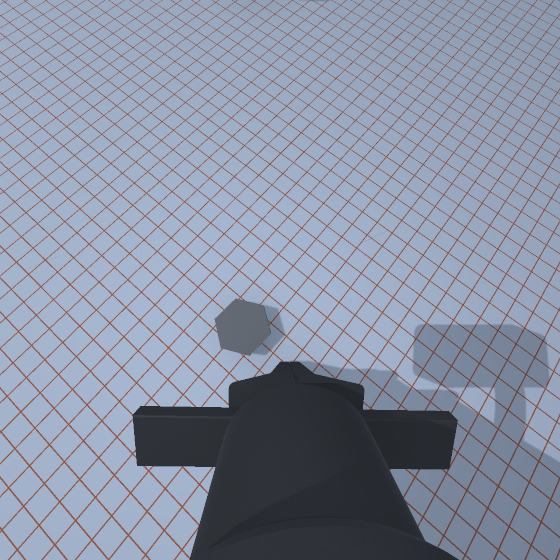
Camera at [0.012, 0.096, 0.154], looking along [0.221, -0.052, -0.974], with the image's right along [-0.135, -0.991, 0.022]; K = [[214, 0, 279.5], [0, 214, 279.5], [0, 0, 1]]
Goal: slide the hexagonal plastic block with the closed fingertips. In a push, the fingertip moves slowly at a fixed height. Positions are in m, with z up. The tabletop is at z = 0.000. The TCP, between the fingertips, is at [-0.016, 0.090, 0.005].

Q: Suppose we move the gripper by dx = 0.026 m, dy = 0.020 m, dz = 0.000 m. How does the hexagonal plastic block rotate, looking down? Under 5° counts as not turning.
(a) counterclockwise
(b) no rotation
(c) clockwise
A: b

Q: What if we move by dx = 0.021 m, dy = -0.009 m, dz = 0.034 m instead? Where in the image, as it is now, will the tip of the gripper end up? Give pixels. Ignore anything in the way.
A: [304, 339]
